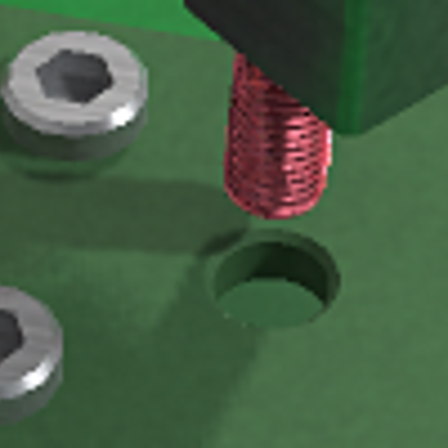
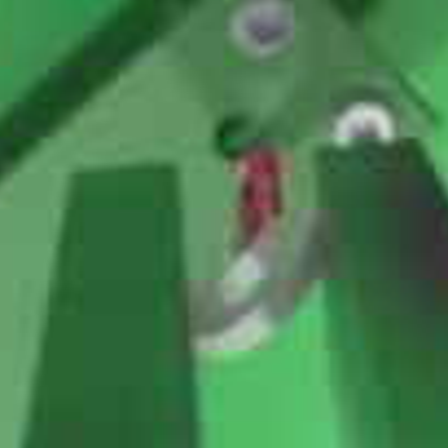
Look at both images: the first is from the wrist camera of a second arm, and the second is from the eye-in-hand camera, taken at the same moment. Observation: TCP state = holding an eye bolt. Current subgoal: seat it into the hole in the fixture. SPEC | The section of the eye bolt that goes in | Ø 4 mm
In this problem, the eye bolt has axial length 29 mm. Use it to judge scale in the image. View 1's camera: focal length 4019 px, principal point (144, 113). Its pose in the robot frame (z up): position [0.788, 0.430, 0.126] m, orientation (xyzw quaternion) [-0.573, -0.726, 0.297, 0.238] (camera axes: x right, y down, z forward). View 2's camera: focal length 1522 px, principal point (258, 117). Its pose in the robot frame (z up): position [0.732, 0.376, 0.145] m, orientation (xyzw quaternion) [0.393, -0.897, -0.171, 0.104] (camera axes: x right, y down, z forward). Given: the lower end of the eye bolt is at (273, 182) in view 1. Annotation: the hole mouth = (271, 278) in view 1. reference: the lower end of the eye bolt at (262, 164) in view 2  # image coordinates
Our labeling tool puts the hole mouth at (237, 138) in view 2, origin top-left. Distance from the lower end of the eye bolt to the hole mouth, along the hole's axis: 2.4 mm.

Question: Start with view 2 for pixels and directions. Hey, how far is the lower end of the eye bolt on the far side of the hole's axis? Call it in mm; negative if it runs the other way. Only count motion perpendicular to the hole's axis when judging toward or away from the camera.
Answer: 1.8

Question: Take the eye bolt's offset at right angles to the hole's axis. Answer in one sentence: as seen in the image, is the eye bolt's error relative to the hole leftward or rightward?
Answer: Its error is rightward.

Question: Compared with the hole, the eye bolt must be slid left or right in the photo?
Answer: Left

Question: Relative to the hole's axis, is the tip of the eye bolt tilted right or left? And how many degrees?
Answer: right, 4°

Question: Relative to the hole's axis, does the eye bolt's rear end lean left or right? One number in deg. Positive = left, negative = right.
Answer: 4

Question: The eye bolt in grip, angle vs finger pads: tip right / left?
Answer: right
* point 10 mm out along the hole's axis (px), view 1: (279, 92)
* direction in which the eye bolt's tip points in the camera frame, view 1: [-0.06, 0.66, 0.75]
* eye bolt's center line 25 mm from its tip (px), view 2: (255, 300)
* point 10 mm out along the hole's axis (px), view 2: (242, 184)
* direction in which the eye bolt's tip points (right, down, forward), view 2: [0.02, -0.40, 0.92]
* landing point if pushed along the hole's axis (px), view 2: (261, 153)
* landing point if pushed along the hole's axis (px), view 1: (271, 225)

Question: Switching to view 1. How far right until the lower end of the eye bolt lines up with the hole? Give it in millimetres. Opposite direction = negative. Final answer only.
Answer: 0.1

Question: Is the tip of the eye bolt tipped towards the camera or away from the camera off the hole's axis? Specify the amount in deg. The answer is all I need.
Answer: away, 3°
